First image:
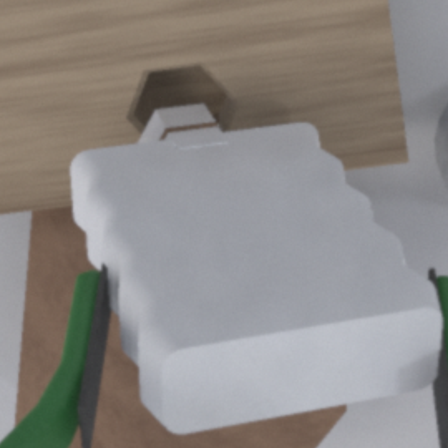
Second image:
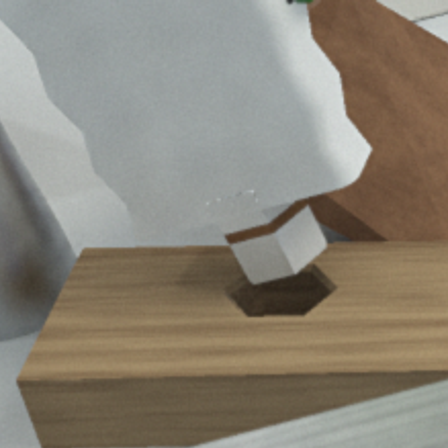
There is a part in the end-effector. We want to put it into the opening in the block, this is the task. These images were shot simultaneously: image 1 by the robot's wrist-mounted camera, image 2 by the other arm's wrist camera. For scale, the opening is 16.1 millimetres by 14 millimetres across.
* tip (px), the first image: (179, 142)
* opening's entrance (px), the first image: (182, 110)
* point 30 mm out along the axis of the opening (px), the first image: (165, 211)
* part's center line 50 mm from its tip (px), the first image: (274, 314)
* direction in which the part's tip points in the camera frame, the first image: [-0.29, -0.46, 0.84]
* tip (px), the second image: (285, 257)
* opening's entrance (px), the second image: (279, 289)
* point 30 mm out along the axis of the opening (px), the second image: (248, 97)
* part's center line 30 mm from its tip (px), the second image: (188, 73)
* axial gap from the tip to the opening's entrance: 3 mm
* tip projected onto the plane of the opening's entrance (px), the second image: (288, 276)
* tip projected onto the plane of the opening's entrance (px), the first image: (181, 132)
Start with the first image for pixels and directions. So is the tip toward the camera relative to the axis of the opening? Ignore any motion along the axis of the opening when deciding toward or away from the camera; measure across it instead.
no
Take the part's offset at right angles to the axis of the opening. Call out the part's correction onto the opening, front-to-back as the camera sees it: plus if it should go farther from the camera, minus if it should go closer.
-4 mm
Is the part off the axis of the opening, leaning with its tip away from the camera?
yes
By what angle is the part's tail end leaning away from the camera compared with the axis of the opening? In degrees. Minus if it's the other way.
-5
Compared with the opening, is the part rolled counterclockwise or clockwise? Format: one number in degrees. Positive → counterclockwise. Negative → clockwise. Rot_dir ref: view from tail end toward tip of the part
-10
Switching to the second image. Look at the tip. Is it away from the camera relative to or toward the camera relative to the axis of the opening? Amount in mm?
away, 4 mm
